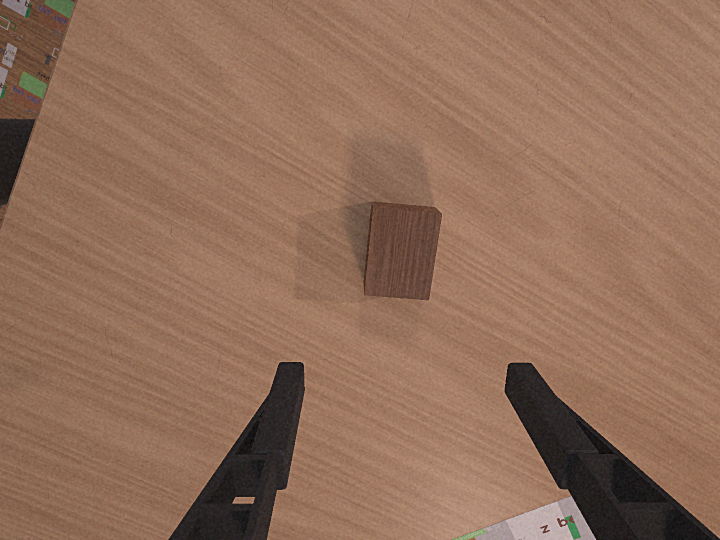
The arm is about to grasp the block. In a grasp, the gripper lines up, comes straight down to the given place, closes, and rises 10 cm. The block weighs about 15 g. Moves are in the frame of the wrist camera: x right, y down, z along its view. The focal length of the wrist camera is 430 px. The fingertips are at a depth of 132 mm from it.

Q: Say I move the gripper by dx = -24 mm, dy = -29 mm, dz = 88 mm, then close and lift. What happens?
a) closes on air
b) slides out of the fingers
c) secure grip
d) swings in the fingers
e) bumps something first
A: e

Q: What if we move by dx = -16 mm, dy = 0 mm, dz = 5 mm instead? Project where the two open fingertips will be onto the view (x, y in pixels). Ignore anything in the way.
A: [256, 373] and [450, 373]

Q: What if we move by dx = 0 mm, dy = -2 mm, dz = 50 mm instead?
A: [319, 342] and [465, 343]
